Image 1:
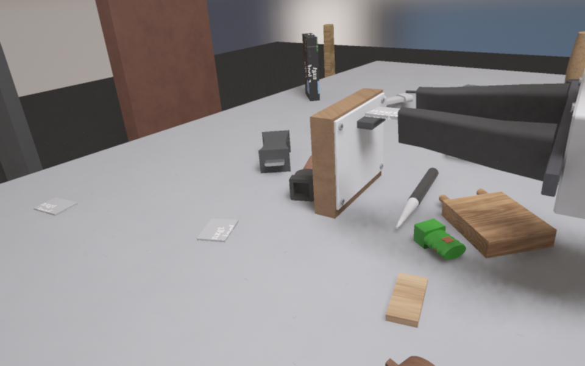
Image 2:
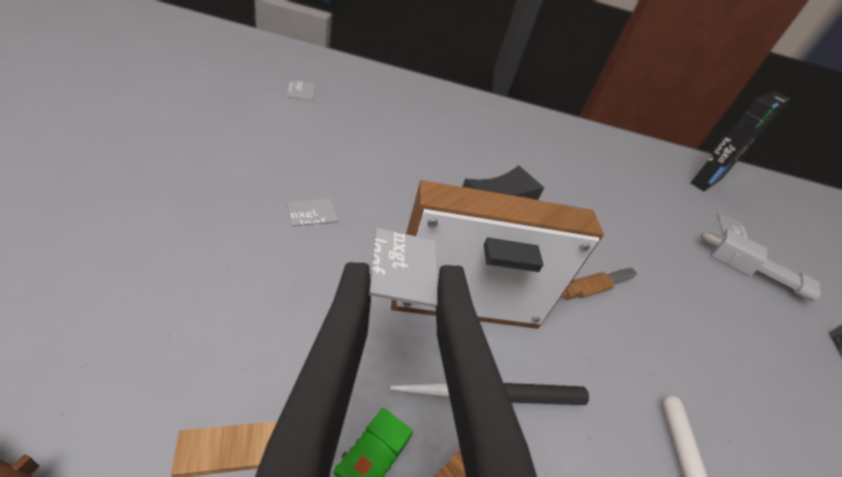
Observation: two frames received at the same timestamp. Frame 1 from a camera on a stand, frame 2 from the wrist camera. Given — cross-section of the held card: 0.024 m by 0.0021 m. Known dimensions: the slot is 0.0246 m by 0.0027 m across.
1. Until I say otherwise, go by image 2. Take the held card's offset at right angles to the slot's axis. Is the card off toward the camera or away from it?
toward
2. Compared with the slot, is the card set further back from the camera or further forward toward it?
Further forward
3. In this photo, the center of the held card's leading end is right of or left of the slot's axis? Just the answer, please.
Left
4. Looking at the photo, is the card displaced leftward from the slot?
Yes
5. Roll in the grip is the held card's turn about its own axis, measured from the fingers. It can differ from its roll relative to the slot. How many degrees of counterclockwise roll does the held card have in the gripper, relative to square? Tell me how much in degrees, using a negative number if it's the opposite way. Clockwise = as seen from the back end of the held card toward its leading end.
-14
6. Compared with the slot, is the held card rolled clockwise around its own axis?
Yes
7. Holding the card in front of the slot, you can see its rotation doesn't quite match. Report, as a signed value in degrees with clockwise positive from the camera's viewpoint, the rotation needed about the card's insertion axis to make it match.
-5 degrees
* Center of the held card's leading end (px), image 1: (372, 111)
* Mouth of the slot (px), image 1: (379, 121)
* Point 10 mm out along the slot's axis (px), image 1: (390, 123)
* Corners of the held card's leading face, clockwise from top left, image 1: (364, 113), (379, 106), (379, 109), (364, 116)
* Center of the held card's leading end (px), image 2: (405, 235)
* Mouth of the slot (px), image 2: (515, 265)
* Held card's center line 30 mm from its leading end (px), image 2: (403, 295)
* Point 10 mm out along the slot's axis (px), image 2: (518, 280)
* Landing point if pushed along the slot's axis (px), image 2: (406, 203)
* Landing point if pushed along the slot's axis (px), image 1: (345, 108)
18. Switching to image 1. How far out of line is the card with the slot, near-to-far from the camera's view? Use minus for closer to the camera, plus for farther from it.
-65 mm
